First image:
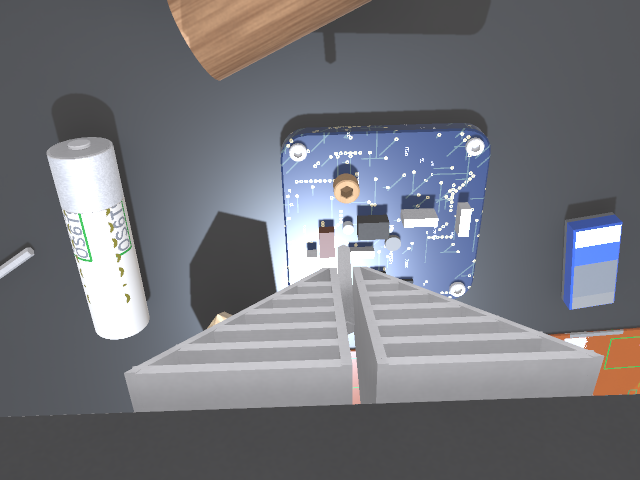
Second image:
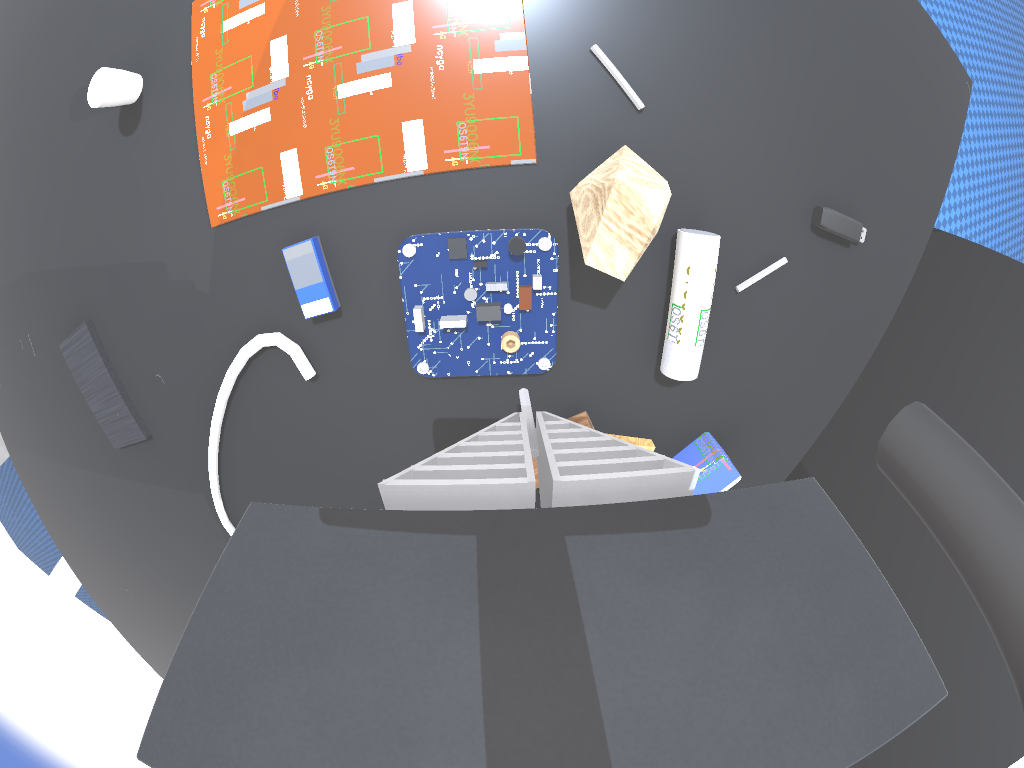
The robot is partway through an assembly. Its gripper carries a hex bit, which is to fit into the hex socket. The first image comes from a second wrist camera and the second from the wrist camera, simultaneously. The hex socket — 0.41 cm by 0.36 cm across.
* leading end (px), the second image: (523, 391)
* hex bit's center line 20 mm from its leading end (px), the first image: (345, 295)
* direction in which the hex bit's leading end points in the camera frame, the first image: [0.02, -0.47, 0.88]
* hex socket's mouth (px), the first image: (346, 192)
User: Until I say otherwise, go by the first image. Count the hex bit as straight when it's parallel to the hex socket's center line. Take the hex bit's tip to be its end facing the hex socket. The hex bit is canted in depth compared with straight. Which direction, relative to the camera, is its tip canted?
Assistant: Away from the camera
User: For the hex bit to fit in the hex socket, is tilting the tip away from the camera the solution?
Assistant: No
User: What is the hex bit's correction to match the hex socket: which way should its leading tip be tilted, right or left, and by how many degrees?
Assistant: Left, 2.0 degrees
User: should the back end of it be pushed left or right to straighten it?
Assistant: right
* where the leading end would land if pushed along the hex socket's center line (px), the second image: (518, 347)
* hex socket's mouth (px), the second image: (510, 344)
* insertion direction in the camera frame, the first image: [-0.02, -0.50, 0.86]
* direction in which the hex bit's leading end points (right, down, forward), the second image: [-0.07, -0.53, 0.84]
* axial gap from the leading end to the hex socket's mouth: 36.4 mm
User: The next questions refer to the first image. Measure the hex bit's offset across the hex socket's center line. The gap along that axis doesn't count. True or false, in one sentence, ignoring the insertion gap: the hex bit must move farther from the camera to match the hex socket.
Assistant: True, it must move farther from the camera.
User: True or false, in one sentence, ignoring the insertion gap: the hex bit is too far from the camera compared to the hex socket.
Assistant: False, it is not too far from the camera.
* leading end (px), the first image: (343, 249)
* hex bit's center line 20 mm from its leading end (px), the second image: (529, 427)
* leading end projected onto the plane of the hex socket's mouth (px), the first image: (335, 187)
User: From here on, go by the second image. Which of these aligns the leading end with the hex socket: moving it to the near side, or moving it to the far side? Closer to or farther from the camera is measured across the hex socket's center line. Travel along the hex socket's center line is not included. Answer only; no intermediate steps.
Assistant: near side
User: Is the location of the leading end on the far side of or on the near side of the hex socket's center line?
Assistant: far side
